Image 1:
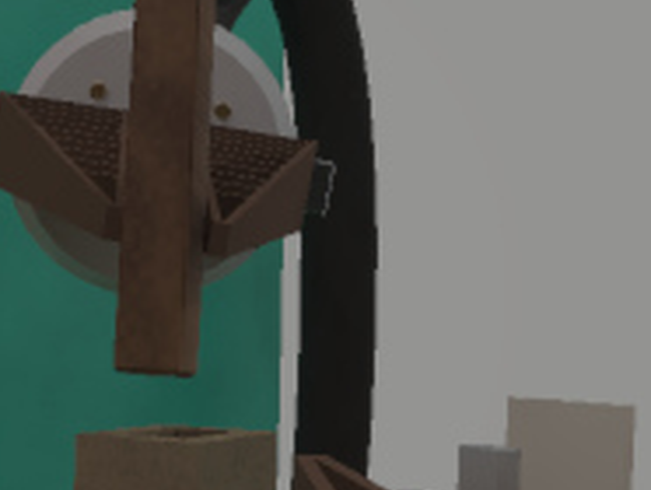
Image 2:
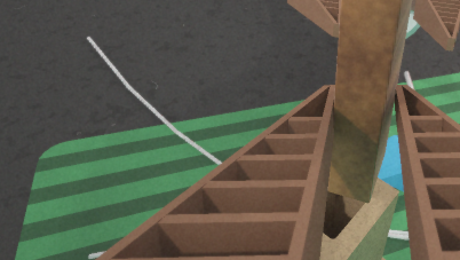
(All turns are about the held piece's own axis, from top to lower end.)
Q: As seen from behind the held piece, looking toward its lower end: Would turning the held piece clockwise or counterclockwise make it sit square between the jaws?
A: Counterclockwise
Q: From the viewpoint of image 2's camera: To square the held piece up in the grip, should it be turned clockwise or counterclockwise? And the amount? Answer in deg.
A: Counterclockwise, 16°
